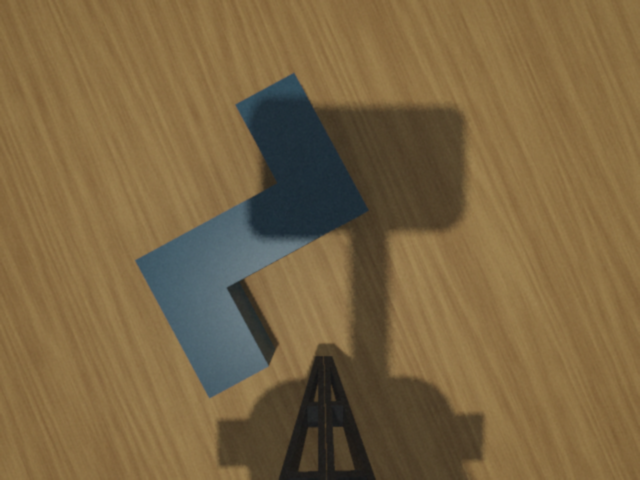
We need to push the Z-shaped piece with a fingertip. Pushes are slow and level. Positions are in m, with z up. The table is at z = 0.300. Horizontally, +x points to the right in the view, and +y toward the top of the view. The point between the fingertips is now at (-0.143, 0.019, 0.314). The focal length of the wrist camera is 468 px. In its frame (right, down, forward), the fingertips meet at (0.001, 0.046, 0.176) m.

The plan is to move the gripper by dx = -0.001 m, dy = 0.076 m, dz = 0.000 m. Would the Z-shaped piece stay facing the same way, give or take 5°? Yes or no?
No
